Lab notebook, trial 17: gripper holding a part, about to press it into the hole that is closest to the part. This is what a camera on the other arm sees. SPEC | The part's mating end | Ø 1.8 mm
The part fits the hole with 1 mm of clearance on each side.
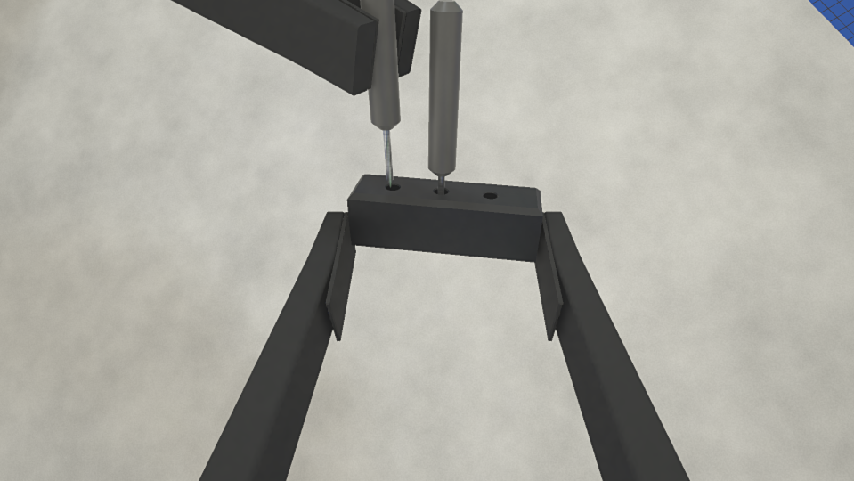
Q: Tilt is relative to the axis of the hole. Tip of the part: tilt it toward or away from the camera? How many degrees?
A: Toward, 2°
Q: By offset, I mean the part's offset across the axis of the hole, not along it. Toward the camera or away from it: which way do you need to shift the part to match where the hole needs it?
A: Away
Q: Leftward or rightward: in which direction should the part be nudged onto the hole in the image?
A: Rightward
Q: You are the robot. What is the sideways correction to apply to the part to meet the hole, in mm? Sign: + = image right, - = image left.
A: +1 mm
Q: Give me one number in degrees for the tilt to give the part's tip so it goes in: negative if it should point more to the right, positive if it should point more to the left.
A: +2°
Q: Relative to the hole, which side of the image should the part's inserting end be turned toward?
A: Left
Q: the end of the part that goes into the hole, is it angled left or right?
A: right
